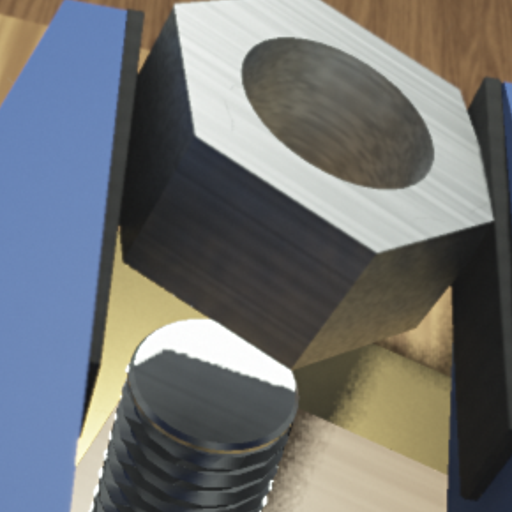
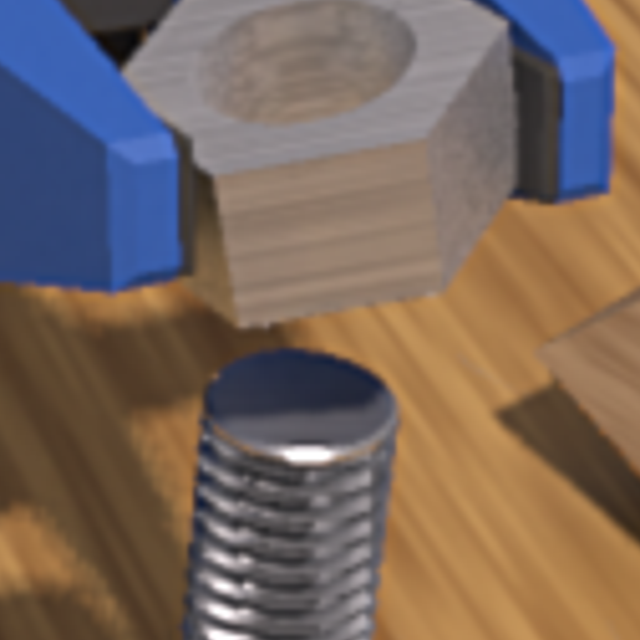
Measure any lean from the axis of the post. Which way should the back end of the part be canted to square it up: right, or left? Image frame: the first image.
It should be canted left.
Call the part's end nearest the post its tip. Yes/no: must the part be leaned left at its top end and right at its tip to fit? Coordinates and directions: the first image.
yes
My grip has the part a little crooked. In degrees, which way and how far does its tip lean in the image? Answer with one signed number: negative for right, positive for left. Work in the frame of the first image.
13°
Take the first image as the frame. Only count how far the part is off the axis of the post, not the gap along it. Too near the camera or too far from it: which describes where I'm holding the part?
Too far from it.
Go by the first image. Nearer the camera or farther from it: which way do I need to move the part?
Nearer the camera.
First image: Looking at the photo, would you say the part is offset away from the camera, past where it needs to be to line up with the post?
Yes
